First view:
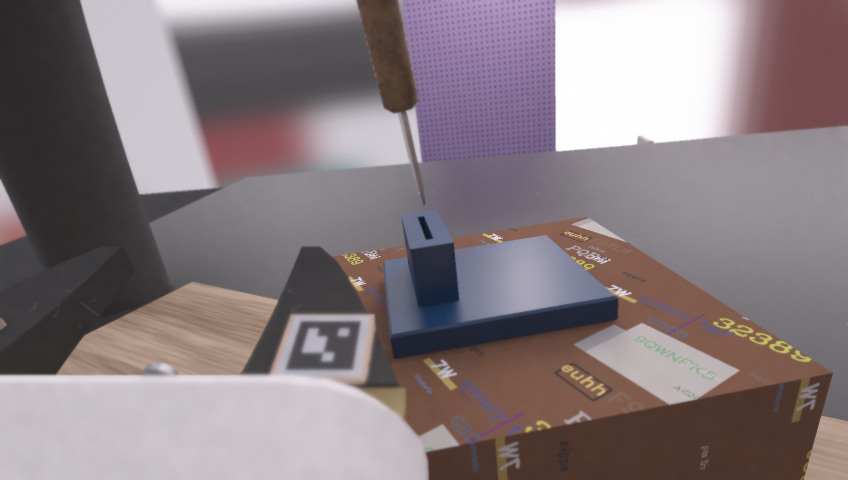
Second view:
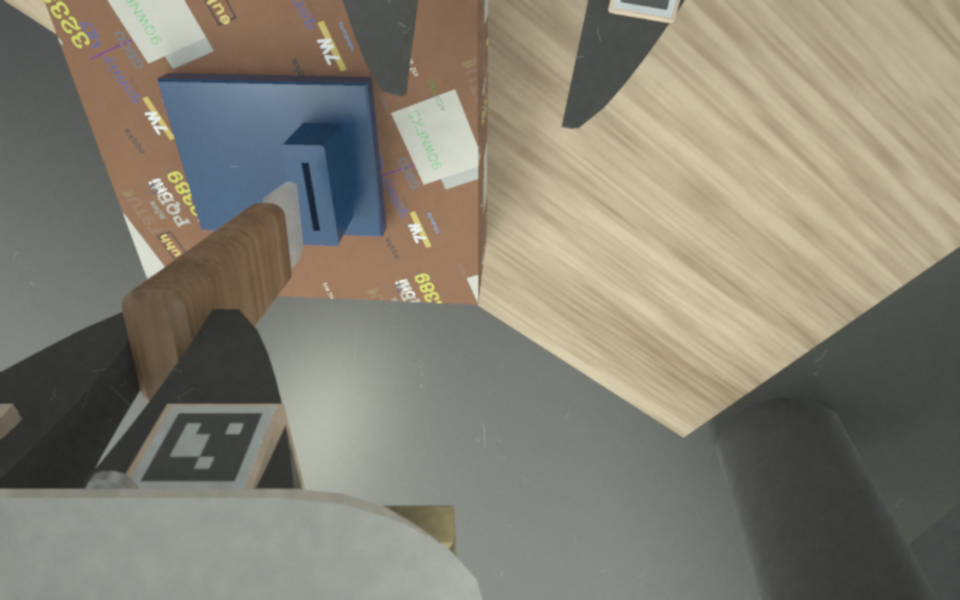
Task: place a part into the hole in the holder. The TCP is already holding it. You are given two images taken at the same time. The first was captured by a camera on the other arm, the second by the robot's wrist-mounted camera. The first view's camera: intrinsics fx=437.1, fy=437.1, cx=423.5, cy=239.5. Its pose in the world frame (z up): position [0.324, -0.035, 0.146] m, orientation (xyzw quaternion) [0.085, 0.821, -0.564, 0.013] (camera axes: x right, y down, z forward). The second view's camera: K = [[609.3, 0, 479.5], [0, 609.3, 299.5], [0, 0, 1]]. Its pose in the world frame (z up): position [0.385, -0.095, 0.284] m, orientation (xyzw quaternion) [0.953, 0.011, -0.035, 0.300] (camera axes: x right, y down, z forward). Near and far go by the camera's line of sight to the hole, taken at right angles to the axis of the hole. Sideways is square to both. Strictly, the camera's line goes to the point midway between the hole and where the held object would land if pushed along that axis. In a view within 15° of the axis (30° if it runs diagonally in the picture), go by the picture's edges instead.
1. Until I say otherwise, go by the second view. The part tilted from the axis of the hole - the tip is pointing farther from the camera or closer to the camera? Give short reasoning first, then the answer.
If it were straight, the part would be seen about 34° from end-on
It's seen about 20° from end-on
Its back end leans 34 - 20 = 14° closer to the camera, so its tip points farther from the camera
Answer: Farther
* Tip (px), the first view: (419, 190)
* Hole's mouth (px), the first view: (424, 227)
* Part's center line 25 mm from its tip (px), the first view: (404, 125)
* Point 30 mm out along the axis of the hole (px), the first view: (414, 146)
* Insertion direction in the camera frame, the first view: [0.12, 0.92, 0.36]
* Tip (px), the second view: (298, 215)
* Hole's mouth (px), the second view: (311, 197)
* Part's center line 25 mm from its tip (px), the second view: (278, 235)
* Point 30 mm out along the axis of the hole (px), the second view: (282, 239)
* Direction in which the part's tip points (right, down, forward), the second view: [-0.04, -0.37, 0.93]
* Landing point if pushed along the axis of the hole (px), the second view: (311, 197)
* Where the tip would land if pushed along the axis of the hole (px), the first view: (424, 227)

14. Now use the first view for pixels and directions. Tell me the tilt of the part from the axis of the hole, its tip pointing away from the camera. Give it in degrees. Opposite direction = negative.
+14

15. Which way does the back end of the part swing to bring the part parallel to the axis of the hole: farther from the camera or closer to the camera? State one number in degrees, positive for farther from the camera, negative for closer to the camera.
+14
